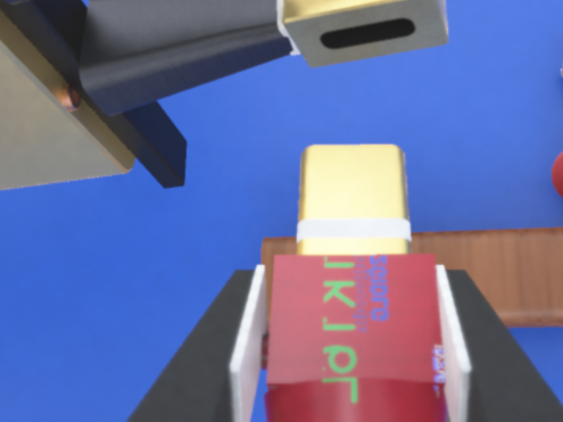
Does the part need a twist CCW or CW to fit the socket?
It needs a 16.6° twist CCW.
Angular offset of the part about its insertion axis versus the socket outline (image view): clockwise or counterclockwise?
clockwise
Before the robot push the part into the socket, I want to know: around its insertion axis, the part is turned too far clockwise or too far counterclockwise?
Too far clockwise
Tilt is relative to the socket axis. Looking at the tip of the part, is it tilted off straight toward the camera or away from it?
Away
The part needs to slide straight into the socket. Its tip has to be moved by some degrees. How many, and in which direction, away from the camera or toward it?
8.9 degrees, toward the camera.
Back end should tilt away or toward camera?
away
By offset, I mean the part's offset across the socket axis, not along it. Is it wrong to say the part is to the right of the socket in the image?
Yes
